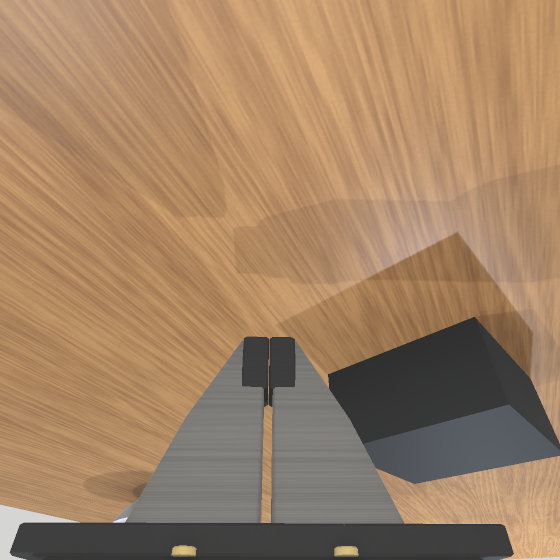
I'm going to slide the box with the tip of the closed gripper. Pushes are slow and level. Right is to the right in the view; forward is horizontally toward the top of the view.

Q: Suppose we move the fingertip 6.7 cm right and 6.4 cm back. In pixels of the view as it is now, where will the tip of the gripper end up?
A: [424, 423]

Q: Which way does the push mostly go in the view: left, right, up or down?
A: right

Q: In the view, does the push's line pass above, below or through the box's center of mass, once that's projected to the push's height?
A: Through it

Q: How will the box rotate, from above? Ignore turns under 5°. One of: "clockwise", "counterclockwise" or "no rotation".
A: no rotation

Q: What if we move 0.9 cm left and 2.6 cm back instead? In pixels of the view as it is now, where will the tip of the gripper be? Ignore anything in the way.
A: [245, 384]

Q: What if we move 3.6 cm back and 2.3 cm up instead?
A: [270, 458]

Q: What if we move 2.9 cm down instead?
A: [270, 280]
